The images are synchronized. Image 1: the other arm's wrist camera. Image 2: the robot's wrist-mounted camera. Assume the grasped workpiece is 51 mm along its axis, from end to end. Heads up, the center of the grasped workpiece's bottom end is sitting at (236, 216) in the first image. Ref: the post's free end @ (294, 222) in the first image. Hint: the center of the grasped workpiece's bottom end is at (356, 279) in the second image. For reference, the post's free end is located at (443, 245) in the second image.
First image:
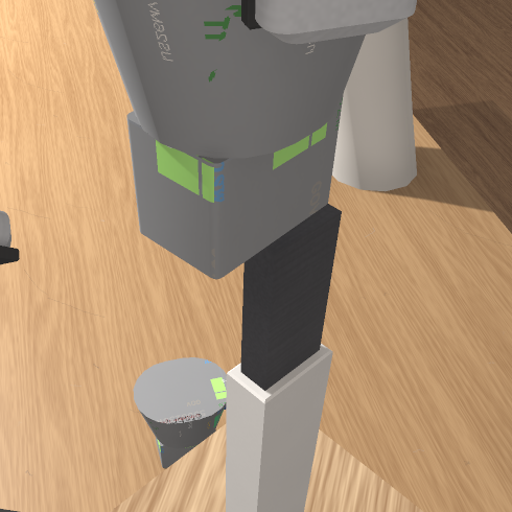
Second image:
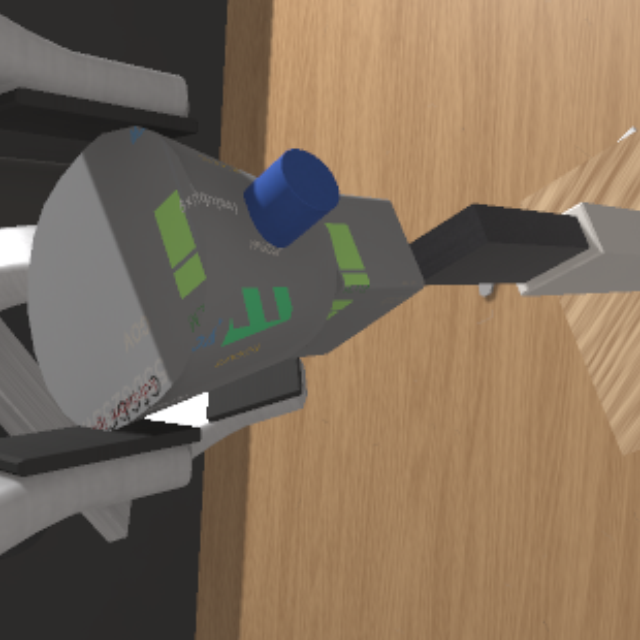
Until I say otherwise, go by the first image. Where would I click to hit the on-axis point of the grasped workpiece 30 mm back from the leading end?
(239, 44)

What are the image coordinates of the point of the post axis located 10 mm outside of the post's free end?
(298, 178)

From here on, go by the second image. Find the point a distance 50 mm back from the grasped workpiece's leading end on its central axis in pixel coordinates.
(114, 281)

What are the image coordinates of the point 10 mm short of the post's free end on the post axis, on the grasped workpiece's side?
(410, 244)

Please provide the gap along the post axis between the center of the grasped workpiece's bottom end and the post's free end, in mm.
9.1 mm

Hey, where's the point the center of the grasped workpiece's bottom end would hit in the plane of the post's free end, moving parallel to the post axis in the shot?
(386, 279)

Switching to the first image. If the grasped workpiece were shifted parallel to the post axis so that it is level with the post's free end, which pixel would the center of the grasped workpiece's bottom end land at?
(235, 256)

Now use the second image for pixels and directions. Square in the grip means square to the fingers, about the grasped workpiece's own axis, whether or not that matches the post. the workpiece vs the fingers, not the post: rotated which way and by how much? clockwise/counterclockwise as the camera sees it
counterclockwise, 27°

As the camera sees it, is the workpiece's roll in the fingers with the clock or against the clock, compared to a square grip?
against the clock

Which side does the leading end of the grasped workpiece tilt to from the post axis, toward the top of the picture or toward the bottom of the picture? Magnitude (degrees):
0°

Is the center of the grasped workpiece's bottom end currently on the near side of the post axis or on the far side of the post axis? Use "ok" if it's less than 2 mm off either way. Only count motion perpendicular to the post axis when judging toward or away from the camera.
far side

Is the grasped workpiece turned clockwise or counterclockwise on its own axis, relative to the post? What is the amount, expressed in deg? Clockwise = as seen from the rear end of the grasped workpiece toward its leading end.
counterclockwise, 4°
